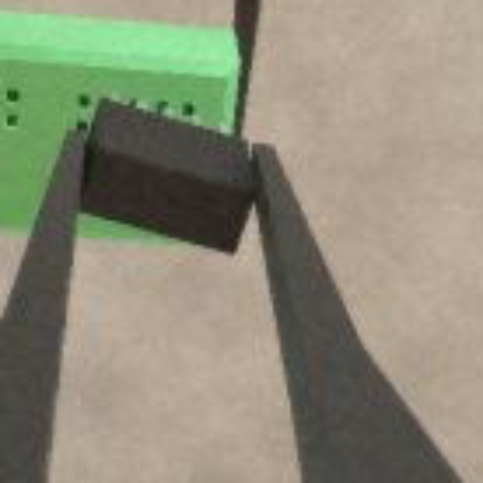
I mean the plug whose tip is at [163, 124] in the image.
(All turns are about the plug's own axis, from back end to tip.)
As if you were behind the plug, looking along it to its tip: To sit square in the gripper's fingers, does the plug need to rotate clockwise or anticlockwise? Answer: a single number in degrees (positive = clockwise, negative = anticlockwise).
-12.4

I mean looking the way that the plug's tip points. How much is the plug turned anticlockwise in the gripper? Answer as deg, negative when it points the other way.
-12.4
